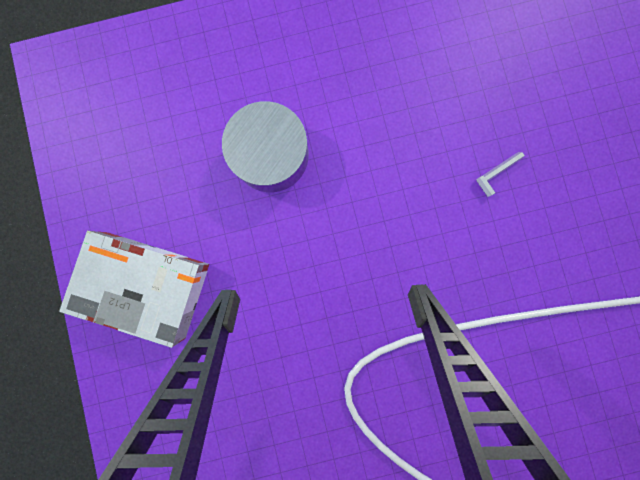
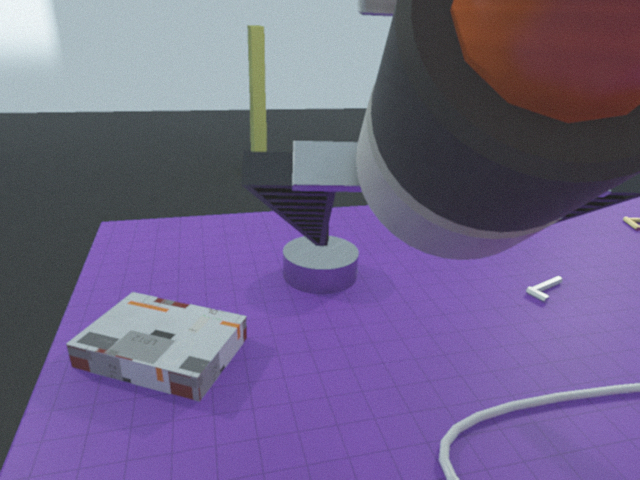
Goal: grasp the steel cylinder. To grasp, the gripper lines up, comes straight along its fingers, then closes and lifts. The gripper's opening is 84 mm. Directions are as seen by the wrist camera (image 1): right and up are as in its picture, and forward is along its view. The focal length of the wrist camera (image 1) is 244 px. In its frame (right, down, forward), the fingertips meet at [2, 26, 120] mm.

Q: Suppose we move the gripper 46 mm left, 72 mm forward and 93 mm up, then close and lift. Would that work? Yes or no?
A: Yes

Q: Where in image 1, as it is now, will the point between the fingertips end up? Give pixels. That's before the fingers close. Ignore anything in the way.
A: [263, 153]

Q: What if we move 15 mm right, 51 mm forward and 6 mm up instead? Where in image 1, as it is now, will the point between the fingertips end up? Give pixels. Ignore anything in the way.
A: [344, 268]

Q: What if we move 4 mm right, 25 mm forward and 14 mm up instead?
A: [329, 259]
